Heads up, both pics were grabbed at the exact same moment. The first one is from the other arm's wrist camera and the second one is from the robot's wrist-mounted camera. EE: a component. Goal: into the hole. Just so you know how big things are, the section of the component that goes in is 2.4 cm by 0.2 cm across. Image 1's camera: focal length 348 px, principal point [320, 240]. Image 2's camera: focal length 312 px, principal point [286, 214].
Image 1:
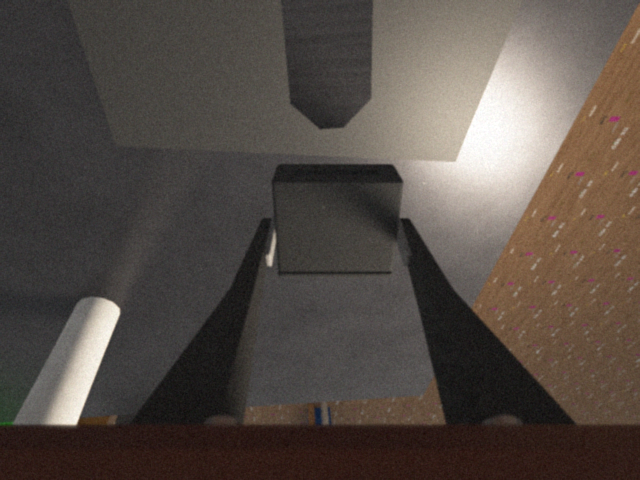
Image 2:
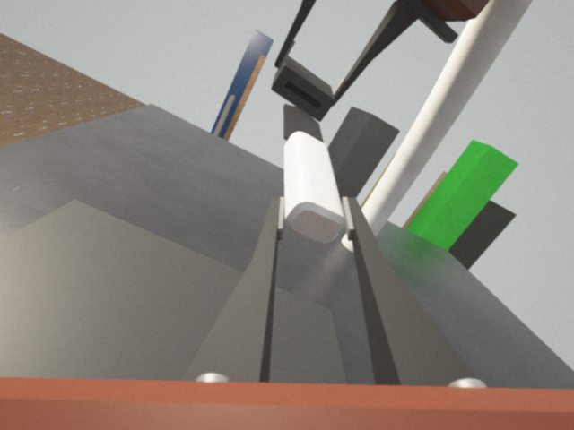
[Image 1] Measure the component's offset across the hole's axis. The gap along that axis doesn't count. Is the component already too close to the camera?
No

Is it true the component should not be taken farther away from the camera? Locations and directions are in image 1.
Yes

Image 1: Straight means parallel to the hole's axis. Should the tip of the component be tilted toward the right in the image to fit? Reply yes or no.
no

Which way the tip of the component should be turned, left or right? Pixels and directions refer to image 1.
It should be turned to the left.

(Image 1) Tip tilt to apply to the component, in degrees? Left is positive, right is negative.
+3°

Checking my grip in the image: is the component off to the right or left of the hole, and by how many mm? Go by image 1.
Left, 1.8 mm

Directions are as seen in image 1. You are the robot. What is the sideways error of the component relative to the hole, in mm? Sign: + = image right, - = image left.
-1.8 mm

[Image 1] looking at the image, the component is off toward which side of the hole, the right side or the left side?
the left side
